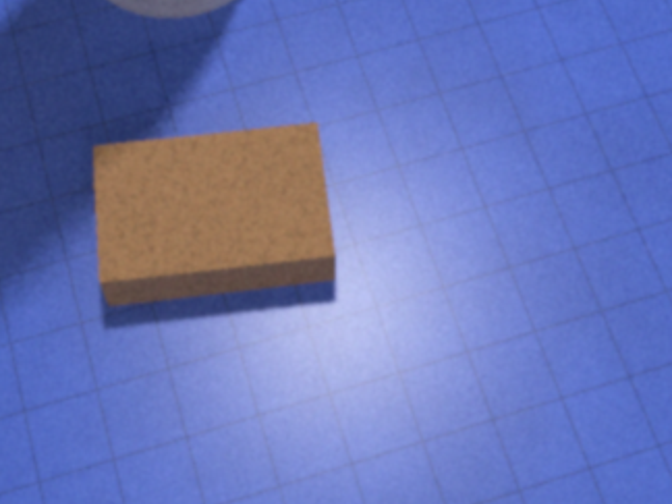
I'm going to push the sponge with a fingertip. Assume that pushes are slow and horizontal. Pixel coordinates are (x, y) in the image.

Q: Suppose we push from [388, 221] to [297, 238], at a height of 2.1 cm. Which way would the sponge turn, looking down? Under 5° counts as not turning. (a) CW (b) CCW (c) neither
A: a
